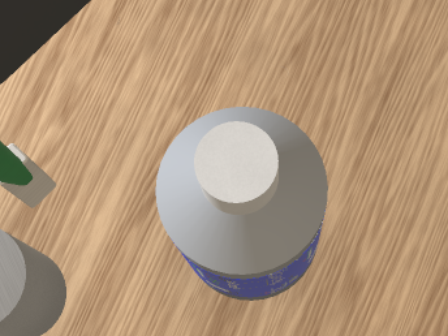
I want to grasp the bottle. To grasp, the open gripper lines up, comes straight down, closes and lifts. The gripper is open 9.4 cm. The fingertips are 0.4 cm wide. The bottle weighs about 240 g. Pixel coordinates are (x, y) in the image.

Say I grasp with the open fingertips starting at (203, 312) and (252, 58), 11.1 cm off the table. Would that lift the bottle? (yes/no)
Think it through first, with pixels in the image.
Way in: clear.
The fingers overlap it by 2.1 cm from their tips.
Width at the pads: 2.7 cm
Once gripped, the pads press on it about 5° from head-on.
Weight: about 240 g
Center of mass: (246, 210), 0.3 cm horizontally from the middle of where it's gripped
The pads can hold that.
Answer: yes
